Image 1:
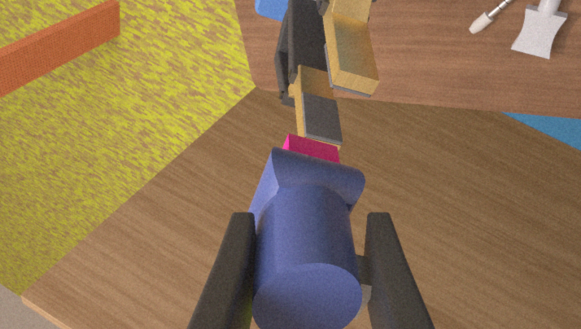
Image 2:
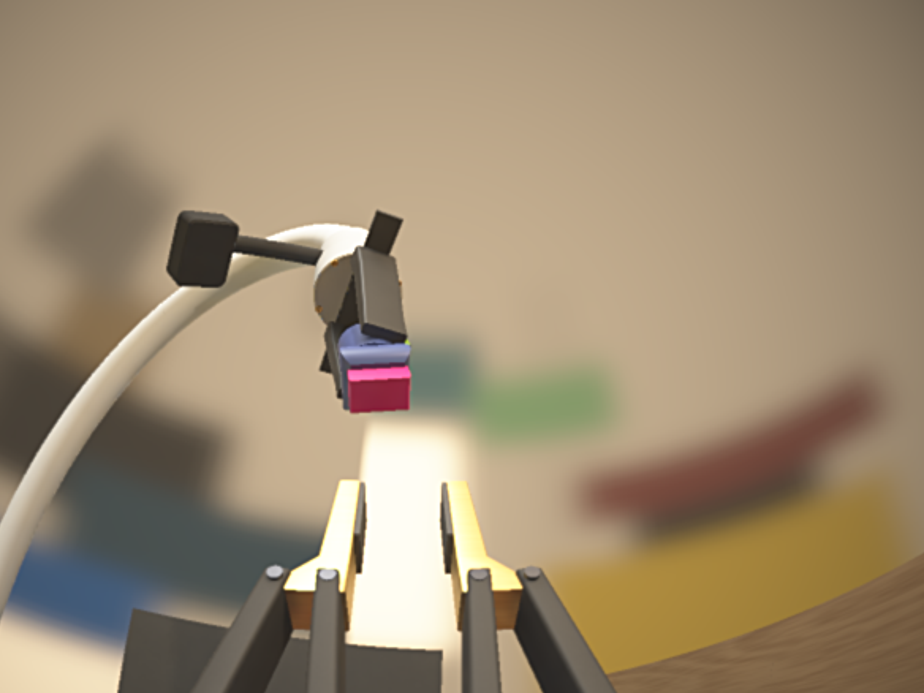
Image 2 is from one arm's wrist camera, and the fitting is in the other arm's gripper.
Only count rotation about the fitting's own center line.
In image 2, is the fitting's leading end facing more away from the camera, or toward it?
Toward
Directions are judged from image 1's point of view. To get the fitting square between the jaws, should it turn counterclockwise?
Yes
